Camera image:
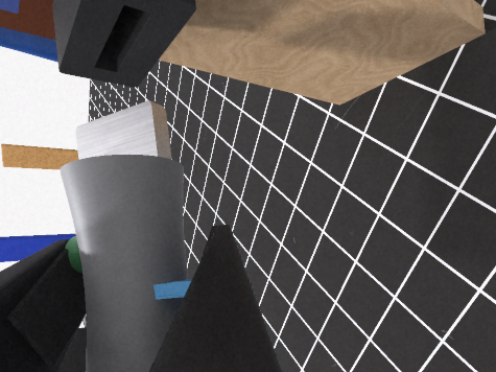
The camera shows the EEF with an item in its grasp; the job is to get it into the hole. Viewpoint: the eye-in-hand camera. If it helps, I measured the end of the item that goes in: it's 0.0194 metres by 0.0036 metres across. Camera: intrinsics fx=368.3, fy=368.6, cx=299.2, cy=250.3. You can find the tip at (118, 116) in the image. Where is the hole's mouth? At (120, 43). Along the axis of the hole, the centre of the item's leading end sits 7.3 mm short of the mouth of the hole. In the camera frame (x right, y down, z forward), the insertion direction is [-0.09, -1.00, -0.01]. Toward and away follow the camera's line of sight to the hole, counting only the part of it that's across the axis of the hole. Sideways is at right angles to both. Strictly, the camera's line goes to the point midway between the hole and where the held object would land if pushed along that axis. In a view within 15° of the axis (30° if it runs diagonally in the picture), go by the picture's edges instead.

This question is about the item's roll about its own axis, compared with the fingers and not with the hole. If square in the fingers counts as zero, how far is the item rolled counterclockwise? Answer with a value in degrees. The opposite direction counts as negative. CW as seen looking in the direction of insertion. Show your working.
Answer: Across its tip, its midline runs from (111, 113) to (126, 119)
Square in the fingers, that would run from (113, 113) to (123, 119)
So it's rolled about 19° counterclockwise
So: 19
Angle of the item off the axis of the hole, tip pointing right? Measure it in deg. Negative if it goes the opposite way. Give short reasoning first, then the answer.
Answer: Tip at (118, 116)
30 mm back along its center line: (137, 273)
If it were straight, that would be at (134, 274)
The difference has a component of 3.2 px right
At about 5.78 px/mm, that's 3.2 / 5.78 = 0.6 mm
Its back end leans asin(0.6 / 30) = 1° that way, so its tip points left
So: -1
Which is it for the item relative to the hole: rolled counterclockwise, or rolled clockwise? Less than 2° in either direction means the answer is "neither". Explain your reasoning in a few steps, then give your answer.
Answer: Across its tip, its midline runs from (111, 113) to (126, 119)
Matched to the hole, that would run from (109, 115) to (128, 117)
So it's rolled about 28° clockwise
So: clockwise
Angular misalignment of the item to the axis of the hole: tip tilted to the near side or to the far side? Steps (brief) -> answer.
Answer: If it were straight, the item would be seen about 70° from end-on
It's seen about 68° from end-on
Its back end leans 70 - 68 = 2° to the near side, so its tip points to the far side
So: far side
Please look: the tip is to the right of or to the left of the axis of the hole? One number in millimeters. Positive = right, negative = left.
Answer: -1.3
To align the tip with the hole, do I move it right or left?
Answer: right
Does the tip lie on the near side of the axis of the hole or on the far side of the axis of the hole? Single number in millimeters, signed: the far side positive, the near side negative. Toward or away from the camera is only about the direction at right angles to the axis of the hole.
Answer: 12.4
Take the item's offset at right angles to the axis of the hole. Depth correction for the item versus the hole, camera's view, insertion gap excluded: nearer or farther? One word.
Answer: nearer
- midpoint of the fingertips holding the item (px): (155, 256)
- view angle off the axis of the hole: 62°
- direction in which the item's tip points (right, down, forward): [-0.12, -0.99, 0.01]
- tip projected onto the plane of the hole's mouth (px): (114, 78)
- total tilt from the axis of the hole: 2°
